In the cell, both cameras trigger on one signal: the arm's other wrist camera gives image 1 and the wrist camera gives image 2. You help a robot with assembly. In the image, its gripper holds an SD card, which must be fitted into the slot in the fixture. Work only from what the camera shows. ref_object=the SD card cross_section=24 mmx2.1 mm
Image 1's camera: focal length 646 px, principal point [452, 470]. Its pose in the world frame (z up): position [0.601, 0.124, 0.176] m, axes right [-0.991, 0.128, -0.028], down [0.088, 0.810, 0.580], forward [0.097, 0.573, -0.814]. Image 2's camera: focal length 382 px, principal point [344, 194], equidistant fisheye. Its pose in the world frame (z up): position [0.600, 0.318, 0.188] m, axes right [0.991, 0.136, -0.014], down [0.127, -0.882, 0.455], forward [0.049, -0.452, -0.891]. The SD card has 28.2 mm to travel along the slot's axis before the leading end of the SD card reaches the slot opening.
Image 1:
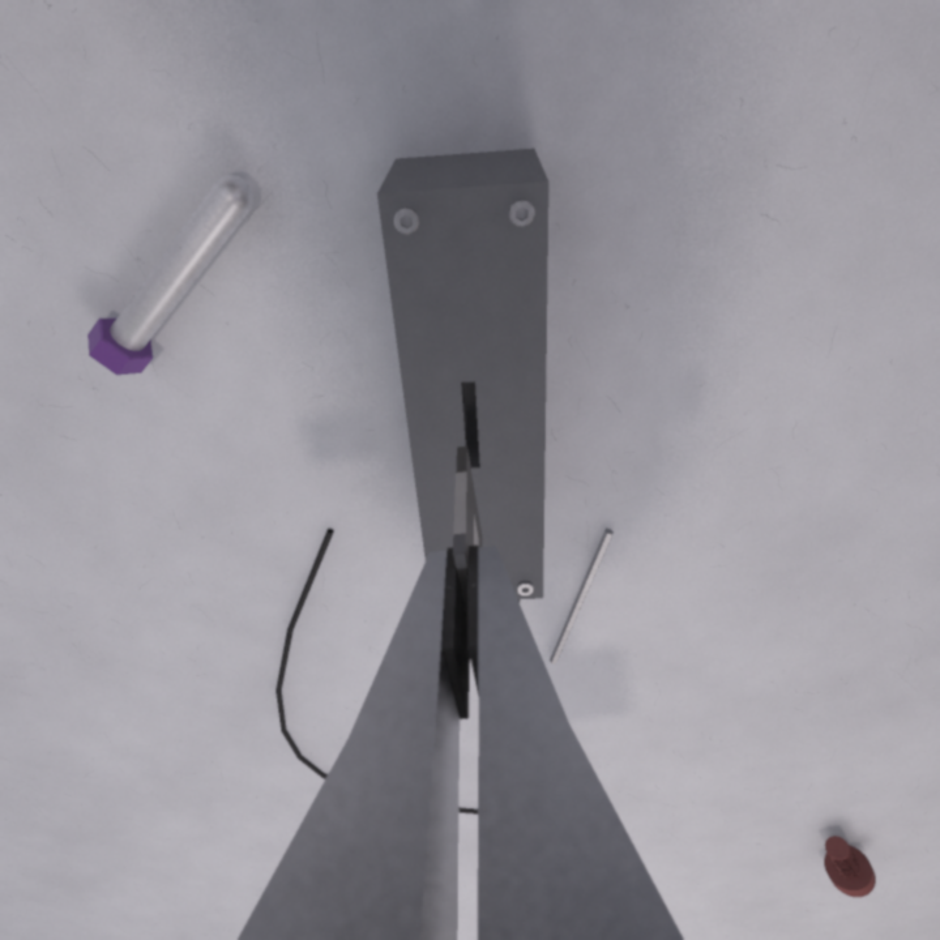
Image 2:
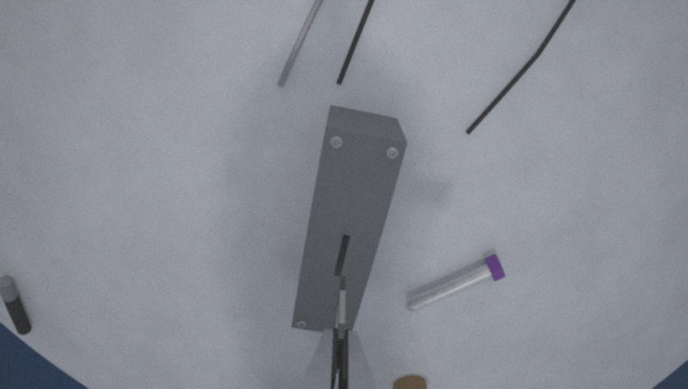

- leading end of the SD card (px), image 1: [470, 492]
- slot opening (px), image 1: [471, 427]
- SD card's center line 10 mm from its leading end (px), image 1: [469, 522]
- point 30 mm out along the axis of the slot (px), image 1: [470, 500]
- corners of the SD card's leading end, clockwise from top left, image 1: [456, 446], [467, 445], [482, 533], [472, 534]
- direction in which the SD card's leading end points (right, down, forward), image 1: [0.03, -0.58, 0.81]
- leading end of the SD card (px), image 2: [340, 297]
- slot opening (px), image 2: [341, 256]
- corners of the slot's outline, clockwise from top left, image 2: [343, 234], [350, 235], [340, 276], [333, 275]
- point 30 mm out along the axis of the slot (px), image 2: [340, 298]
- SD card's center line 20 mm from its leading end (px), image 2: [338, 331]
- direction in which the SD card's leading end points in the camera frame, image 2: [0.01, -0.45, 0.89]
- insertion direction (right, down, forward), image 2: [0.01, -0.45, 0.89]
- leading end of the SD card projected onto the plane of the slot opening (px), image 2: [341, 257]
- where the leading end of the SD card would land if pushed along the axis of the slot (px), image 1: [470, 423]

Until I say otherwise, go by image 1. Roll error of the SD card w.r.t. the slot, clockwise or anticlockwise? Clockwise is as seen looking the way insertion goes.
anticlockwise

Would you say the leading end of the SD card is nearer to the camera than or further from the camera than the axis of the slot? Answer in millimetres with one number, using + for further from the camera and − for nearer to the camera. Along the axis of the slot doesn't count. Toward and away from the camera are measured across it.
-1.0

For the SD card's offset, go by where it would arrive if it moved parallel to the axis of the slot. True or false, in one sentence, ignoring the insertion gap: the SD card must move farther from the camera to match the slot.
True, it must move farther from the camera.
